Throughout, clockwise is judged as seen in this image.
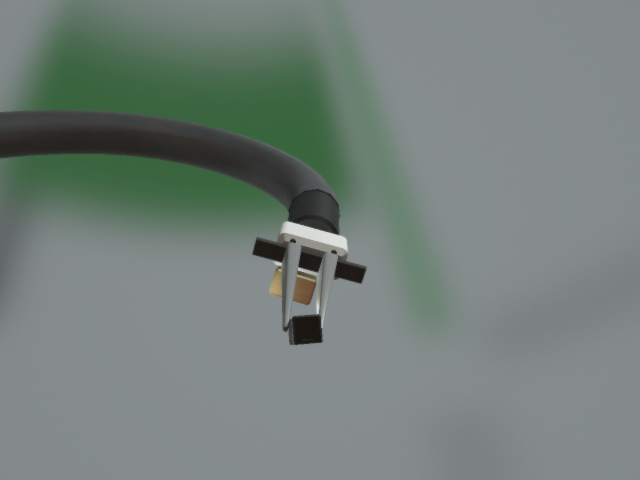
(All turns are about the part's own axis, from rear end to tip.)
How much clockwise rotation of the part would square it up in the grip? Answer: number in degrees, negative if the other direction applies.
19
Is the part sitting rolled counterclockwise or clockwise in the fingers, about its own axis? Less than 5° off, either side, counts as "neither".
Counterclockwise
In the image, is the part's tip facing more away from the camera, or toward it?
Toward
